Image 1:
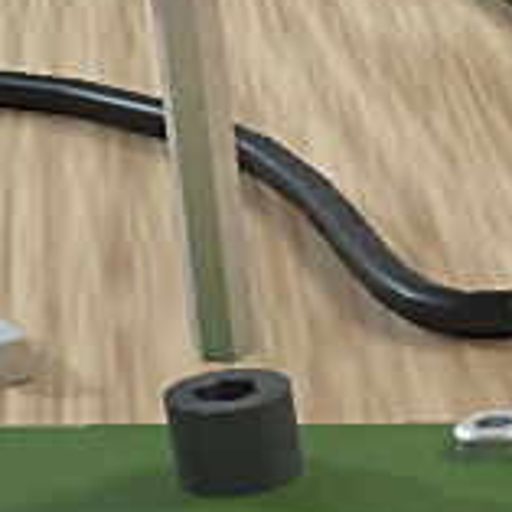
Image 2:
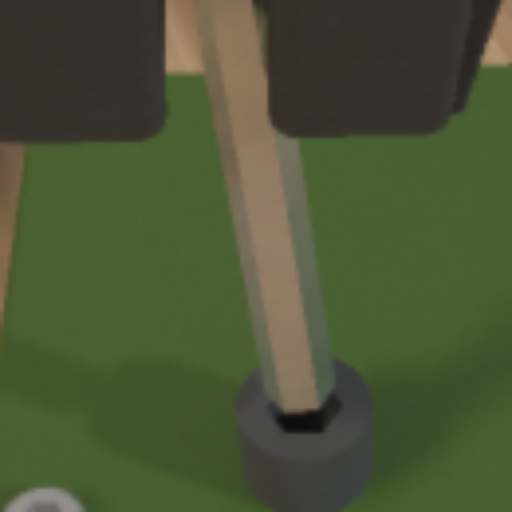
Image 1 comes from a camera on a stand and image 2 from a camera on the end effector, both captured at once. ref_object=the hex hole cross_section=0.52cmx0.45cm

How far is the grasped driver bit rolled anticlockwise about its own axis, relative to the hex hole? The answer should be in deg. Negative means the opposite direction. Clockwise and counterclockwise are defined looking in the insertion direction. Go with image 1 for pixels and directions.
3

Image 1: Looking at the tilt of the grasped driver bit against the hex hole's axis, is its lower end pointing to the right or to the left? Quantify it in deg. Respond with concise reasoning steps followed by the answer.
Lower end at (225, 352)
20 mm back along its center line: (196, 98)
If it were straight, that would be at (183, 89)
The difference has a component of 11.3 px to the right
At about 14.18 px/mm, that's 11.3 / 14.18 = 0.8 mm
Its upper end leans asin(0.8 / 20) = 2° that way, so its lower end points to the left
Final answer: 2 degrees left

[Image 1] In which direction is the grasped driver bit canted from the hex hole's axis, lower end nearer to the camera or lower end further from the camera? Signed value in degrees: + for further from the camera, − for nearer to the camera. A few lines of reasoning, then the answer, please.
If it were straight, the grasped driver bit would be seen about 72° from end-on
It's seen about 65° from end-on
Its upper end leans 72 - 65 = 7° nearer to the camera, so its lower end points further from the camera
Final answer: 7

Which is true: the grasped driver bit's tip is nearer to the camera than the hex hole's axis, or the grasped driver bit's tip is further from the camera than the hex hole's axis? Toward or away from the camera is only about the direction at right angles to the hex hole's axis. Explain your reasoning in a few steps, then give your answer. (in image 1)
Image 1: lower end at (225, 352), hex hole at (227, 389)
Image 2: lower end at (300, 391), hex hole at (303, 405)
Let g be the gap along the axis, d the offset away from image 1's camera, and s the offset to the right in image 1
s ≈ 0.3 mm
In image 1 it looks 2.7 mm out along the axis: 0.95 g + 0.33 d = 2.7
In image 2 it looks 1.0 mm out along the axis: 0.6 g - 0.77 d - 0.22 s = 1.0
Solving: g = 2.6 mm, d = 0.7 mm
Final answer: further
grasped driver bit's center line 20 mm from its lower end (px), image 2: (263, 174)
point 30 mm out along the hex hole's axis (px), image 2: (282, 100)
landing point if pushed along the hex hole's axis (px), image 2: (302, 414)
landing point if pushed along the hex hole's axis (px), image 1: (230, 386)
